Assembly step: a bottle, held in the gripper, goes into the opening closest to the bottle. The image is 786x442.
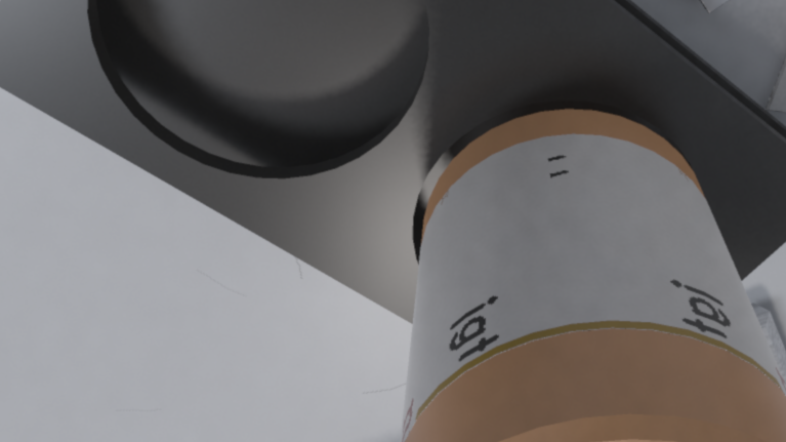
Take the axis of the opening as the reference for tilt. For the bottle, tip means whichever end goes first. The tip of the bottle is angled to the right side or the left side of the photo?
It is angled to the right side.
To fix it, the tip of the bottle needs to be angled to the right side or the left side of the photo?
It needs to be angled to the left side.
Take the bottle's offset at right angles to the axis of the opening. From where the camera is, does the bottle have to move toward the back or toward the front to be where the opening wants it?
back
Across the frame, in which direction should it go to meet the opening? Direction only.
left
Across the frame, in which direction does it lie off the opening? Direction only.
right
